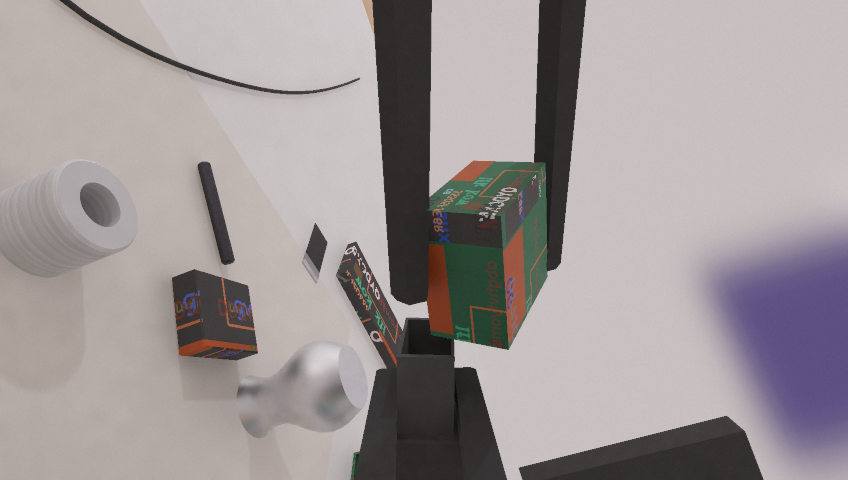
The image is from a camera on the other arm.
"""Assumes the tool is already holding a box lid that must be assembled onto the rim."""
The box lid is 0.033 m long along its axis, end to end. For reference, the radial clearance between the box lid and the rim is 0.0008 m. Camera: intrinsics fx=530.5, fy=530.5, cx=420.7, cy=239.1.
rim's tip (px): (427, 335)
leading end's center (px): (493, 304)
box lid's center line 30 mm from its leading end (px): (485, 196)
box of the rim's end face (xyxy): [396, 317, 454, 358]
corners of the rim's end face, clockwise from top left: (405, 317), (453, 318), (454, 358), (396, 356)
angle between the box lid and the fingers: 16°
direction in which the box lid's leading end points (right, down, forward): [0.12, 0.90, 0.42]
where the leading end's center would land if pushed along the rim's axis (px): (492, 343)
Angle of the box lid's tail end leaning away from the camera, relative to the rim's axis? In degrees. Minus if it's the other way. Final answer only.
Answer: -15
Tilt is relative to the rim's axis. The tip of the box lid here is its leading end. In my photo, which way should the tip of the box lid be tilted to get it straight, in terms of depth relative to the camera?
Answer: Toward the camera
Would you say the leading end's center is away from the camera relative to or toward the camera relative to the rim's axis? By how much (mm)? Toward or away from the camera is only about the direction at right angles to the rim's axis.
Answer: toward, 4.2 mm
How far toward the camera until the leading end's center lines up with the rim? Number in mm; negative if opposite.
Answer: -4.2
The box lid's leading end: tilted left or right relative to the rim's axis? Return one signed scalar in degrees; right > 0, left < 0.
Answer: 6
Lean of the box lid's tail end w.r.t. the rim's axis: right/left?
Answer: left
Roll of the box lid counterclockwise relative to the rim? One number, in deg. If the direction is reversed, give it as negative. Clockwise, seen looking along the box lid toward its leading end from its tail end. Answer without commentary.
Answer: -25
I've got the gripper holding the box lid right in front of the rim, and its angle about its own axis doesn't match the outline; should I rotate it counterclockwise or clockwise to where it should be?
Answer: Rotate it 25° counterclockwise.
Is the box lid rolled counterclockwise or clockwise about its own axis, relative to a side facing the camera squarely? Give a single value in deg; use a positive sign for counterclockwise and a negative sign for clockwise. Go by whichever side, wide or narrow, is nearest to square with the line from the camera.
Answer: -22
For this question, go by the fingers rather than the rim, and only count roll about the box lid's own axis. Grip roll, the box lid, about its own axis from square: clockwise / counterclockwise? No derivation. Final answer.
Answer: counterclockwise
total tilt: 16°
